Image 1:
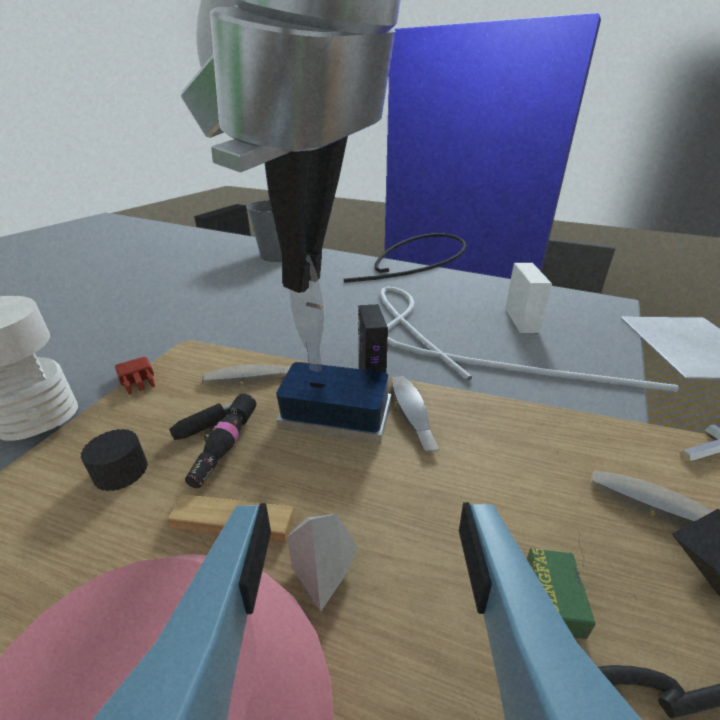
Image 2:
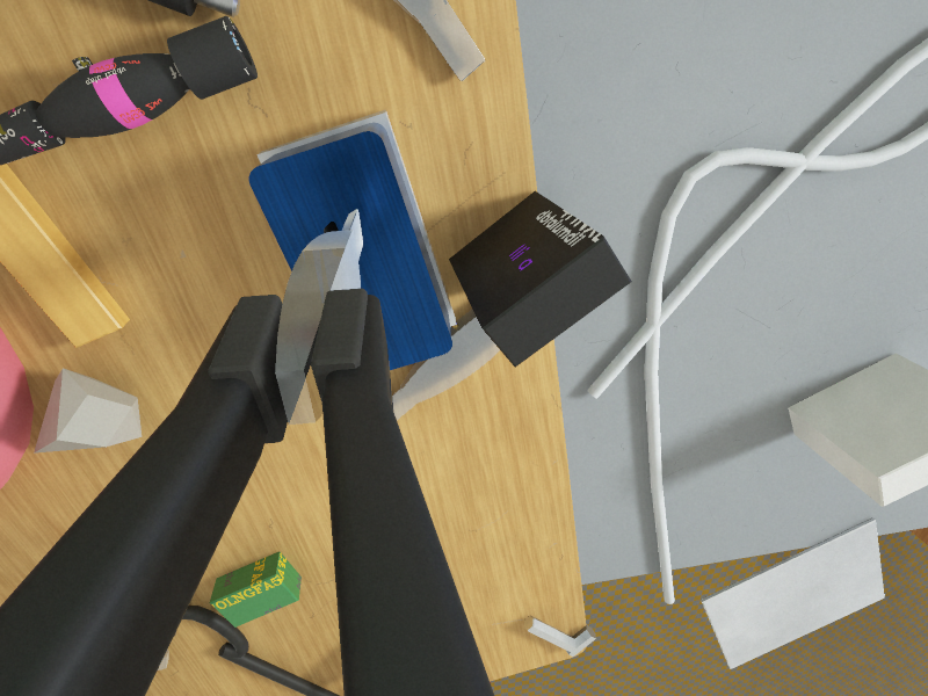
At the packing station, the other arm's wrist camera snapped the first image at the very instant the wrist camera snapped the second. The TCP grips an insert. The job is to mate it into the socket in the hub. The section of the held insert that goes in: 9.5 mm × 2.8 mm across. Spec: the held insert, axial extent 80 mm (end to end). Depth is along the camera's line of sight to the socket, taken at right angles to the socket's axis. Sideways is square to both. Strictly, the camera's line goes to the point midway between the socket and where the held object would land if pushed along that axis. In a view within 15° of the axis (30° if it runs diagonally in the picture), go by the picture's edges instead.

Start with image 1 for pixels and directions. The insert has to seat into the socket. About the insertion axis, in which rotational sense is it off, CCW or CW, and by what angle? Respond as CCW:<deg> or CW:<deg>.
CW:13
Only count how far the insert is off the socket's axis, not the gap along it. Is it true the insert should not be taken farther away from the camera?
Yes
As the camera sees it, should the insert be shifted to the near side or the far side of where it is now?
the near side
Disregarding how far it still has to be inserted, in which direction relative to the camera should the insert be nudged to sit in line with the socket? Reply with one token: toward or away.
toward
